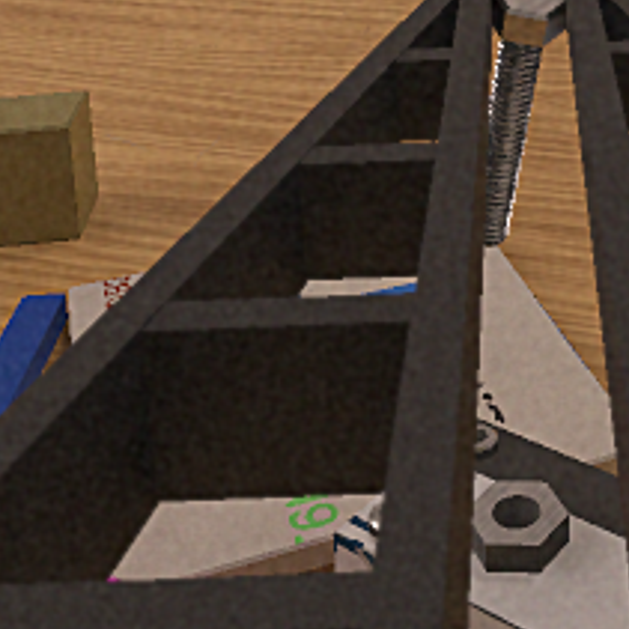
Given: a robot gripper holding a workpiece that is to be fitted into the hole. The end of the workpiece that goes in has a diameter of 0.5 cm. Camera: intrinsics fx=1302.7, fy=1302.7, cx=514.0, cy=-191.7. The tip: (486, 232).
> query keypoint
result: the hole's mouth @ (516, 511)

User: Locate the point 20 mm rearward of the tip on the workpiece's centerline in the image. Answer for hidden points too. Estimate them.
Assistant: (510, 104)
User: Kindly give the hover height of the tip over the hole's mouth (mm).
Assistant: 41.5
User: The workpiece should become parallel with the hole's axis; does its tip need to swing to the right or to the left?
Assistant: Right
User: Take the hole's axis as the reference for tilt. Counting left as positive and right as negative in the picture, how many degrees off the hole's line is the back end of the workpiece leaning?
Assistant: -10°
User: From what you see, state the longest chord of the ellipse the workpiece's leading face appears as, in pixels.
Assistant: 40
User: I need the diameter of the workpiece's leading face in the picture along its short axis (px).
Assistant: 29
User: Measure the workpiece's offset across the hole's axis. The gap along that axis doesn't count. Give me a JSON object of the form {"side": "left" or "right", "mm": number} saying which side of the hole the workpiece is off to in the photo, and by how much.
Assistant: {"side": "left", "mm": 2.0}
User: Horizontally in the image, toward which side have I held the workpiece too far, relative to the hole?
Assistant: The left.
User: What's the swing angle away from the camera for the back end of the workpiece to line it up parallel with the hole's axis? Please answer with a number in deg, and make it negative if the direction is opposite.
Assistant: 18
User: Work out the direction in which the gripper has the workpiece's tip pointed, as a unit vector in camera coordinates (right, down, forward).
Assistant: [-0.14, 0.88, 0.45]
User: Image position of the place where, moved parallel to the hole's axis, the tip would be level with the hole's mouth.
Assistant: (501, 539)
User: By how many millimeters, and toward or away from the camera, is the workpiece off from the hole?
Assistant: 4.9 mm toward the camera.
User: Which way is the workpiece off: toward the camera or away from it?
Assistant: Toward the camera, 4.9 mm.
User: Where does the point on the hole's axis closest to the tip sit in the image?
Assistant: (502, 213)
